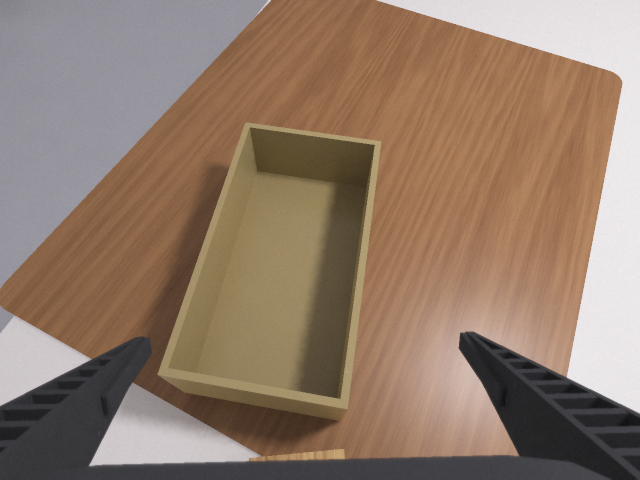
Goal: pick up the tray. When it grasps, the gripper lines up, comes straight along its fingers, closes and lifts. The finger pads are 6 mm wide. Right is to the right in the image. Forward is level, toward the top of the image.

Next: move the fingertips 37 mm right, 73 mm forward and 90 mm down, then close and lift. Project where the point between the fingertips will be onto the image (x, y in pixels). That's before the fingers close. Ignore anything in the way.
[371, 261]

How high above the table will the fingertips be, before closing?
40 mm

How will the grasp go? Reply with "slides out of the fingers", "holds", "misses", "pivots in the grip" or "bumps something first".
holds
